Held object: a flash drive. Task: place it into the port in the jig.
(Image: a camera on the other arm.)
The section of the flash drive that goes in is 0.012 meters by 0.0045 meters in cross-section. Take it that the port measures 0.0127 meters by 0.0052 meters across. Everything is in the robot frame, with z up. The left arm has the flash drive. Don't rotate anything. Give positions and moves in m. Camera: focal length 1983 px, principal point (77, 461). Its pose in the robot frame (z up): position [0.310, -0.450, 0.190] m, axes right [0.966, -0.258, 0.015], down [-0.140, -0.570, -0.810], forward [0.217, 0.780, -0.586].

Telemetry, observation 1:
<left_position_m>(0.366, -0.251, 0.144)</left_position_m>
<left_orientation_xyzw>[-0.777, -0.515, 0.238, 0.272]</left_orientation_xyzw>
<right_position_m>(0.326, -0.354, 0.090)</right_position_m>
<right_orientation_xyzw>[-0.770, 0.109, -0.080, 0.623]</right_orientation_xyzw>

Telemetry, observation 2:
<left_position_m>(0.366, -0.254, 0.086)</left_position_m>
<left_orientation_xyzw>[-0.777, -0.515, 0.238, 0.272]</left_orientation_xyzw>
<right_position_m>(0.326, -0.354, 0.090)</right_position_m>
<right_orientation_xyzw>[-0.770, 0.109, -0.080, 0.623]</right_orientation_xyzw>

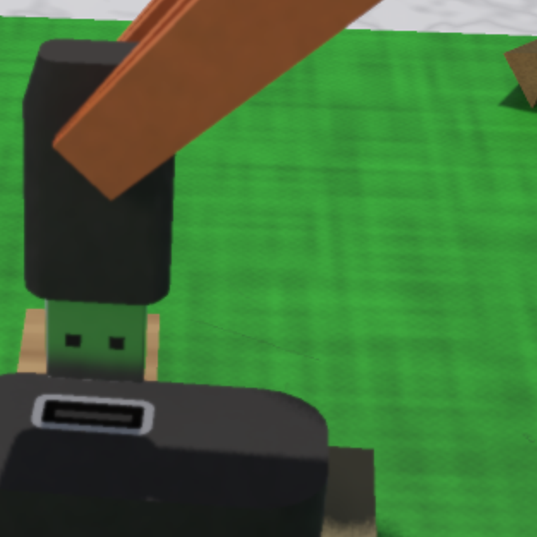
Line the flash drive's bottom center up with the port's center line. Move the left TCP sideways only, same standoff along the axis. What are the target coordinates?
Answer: (0.366, -0.254, 0.086)
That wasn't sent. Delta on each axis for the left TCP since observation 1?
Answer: (0.000, -0.003, -0.058)
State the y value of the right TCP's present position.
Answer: -0.354 m
